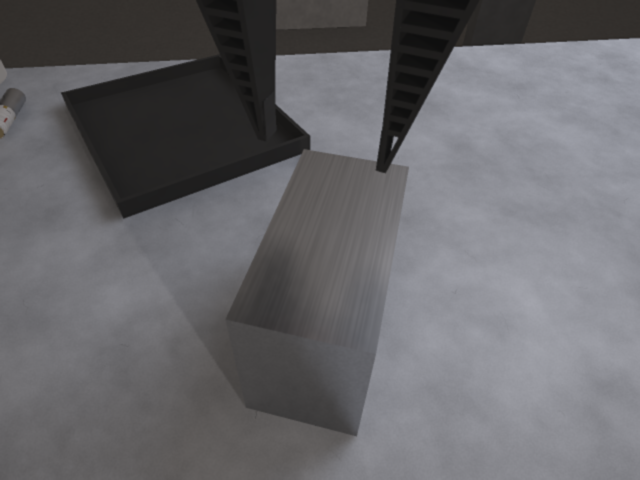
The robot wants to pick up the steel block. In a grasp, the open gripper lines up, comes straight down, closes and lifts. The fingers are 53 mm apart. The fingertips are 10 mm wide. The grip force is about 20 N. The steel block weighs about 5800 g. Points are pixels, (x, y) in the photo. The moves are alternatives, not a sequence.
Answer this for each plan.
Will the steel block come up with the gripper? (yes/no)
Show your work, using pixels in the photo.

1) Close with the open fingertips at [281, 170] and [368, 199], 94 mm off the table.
Way in: clear.
Between the pads: nothing. They close 3 mm short of it.
Answer: no

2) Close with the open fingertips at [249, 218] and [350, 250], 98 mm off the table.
Way in: clear.
Between the pads: nothing. They close 8 mm short of it.
Answer: no
